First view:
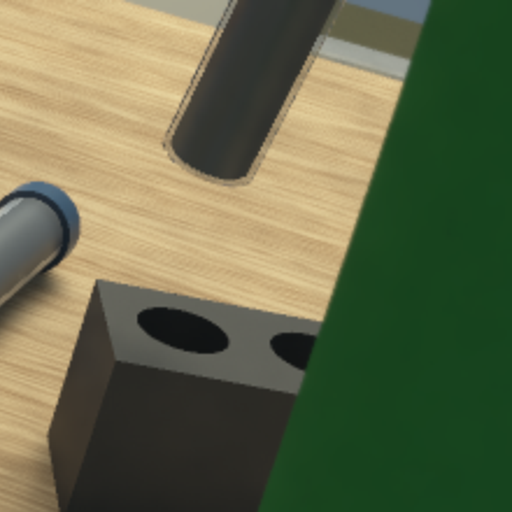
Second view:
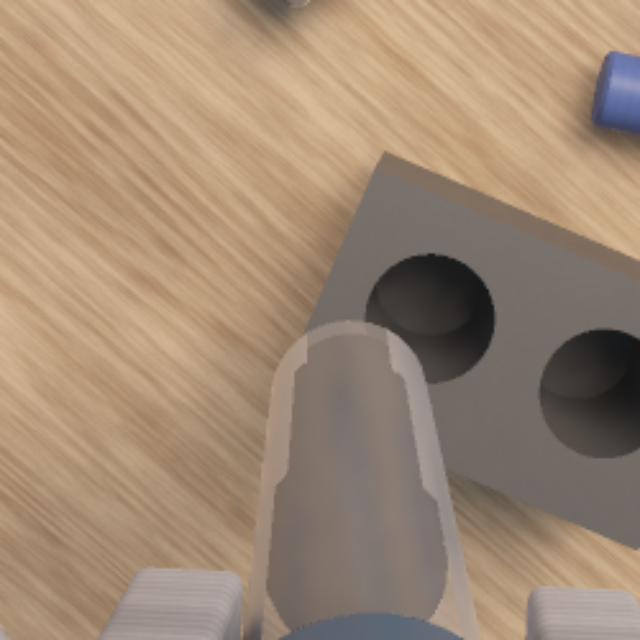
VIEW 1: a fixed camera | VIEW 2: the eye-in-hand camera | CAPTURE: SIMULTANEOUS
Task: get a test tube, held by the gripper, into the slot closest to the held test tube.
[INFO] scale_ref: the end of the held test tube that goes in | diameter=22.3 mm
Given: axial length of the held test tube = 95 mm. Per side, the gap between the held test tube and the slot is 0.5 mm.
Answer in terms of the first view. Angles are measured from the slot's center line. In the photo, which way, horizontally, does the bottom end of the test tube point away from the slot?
Left
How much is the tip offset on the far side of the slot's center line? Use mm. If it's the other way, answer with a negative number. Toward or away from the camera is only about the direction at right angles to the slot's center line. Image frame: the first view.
-9
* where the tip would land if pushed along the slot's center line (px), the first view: [148, 335]
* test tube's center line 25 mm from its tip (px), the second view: [352, 464]
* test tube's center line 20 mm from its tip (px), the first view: [245, 84]
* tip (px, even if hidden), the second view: [349, 393]
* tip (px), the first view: [205, 163]
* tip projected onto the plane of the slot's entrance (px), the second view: [365, 331]
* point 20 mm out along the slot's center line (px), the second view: [429, 342]
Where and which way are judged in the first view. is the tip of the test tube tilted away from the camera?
yes
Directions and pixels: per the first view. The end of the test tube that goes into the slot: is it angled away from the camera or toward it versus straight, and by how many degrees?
Away from the camera, 2°
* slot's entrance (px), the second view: [430, 318]
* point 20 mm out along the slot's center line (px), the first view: [208, 256]
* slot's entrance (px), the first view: [183, 330]
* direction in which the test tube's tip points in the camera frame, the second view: [-0.07, -0.12, 0.99]
